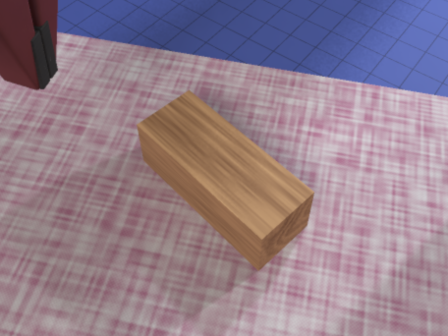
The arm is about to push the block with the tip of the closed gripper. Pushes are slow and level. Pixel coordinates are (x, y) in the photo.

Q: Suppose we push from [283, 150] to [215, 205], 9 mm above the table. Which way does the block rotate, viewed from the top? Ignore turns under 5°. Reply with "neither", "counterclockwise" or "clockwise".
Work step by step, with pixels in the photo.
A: In the photo, it goes mostly left.
The center of mass is at [221, 175]. Projected to the push's height, it's at [221, 181].
The push's line passes below the center of mass.
Pushing left, below the center of mass, turns it clockwise.
Answer: clockwise
